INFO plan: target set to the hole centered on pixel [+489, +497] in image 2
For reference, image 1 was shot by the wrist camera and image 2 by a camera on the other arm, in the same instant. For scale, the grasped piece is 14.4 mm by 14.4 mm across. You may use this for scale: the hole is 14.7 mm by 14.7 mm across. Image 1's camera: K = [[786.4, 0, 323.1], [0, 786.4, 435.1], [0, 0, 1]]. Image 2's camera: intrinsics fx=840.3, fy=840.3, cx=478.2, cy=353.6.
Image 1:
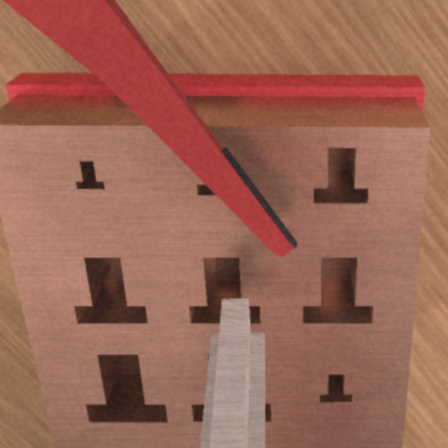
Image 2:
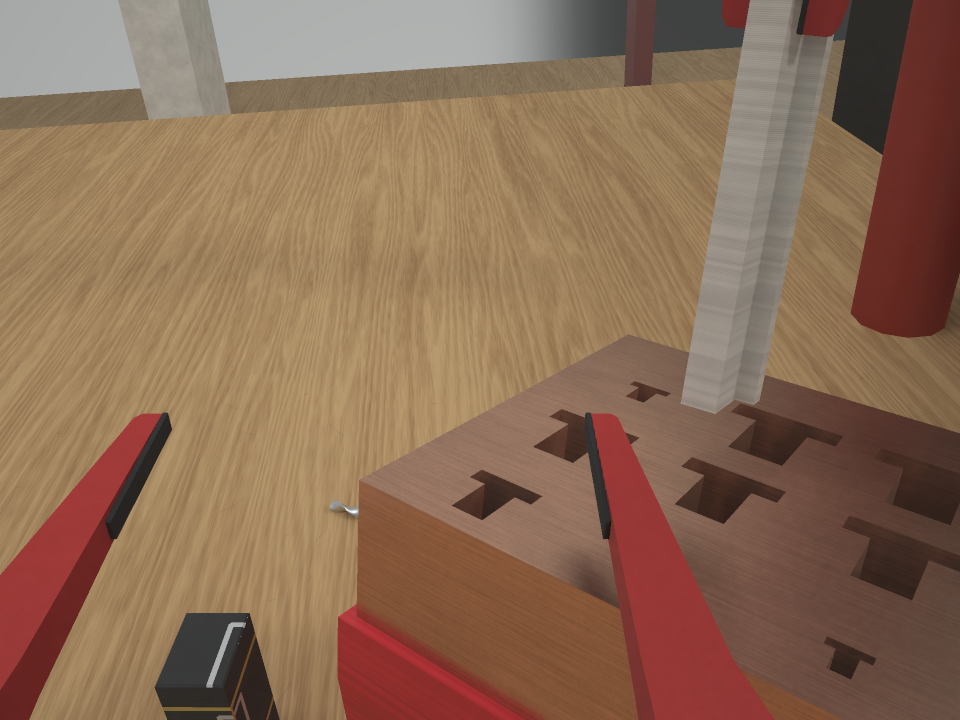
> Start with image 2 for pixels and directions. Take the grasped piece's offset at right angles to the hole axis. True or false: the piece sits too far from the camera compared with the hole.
True
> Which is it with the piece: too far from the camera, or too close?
Too far from the camera, 18 mm.
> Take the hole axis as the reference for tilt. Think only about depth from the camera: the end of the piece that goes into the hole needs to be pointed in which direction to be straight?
Away from the camera
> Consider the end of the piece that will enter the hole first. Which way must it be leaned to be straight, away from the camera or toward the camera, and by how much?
Away from the camera, 4.2°
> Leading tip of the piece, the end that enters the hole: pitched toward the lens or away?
Toward the lens
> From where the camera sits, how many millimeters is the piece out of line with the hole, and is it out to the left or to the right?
40 mm, to the right
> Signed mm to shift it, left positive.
40 mm
